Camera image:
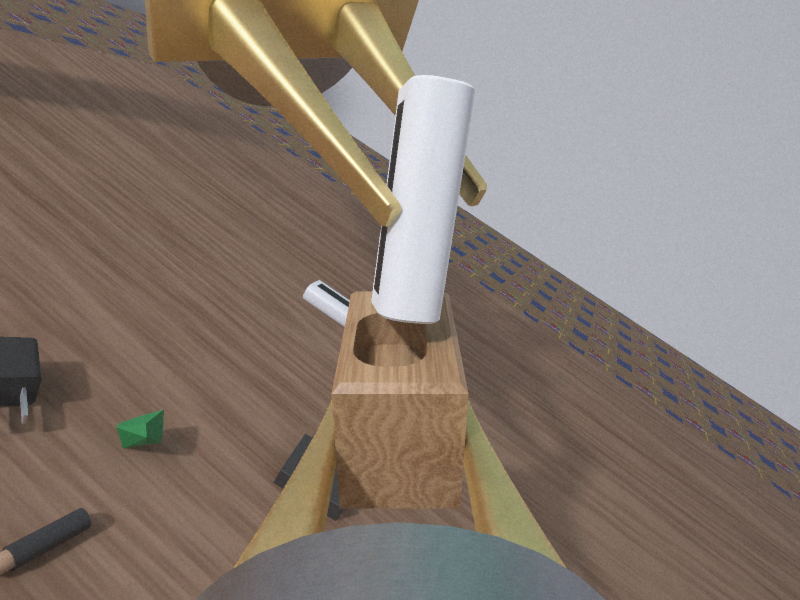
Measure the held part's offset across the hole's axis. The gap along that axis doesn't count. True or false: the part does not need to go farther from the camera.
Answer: True

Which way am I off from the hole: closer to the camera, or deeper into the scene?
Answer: Deeper into the scene.

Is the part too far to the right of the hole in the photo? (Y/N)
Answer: Y

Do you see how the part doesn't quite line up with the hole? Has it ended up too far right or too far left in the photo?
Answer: It's ended up too far right.

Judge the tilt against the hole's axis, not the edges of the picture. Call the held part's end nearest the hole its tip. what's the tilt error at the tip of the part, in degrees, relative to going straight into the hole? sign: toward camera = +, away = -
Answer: +16°

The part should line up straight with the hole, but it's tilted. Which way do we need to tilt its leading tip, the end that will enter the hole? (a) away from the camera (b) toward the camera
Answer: a

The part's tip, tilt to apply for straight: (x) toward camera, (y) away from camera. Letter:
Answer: y

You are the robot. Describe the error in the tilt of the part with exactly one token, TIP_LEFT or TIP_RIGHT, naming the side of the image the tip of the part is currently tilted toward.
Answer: TIP_LEFT

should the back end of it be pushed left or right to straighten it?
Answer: left

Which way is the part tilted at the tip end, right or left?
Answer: Left
